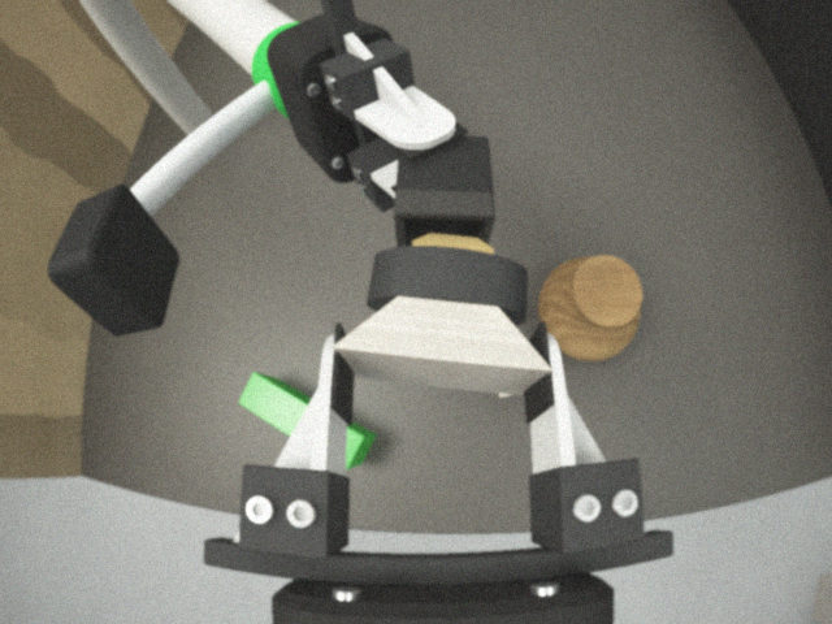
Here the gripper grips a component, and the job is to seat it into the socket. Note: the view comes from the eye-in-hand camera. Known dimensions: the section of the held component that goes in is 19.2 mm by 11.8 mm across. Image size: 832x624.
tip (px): (453, 242)
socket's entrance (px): (443, 233)
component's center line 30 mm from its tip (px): (441, 358)
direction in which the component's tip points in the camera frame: [0.12, -0.93, 0.35]
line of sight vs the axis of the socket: 57.5°
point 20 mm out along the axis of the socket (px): (442, 300)
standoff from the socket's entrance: 7.1 mm
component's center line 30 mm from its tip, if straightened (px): (453, 358)
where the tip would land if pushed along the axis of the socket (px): (453, 219)

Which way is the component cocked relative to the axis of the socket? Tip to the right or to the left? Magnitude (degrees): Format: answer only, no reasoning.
right, 4.9°

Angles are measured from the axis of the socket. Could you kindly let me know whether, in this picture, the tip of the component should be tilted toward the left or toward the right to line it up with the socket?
The tip should be tilted toward the left.

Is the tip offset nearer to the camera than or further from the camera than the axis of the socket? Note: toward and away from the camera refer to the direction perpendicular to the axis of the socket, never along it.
nearer

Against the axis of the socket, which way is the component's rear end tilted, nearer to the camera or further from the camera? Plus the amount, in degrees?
further, 1.2°
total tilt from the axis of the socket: 5.0°
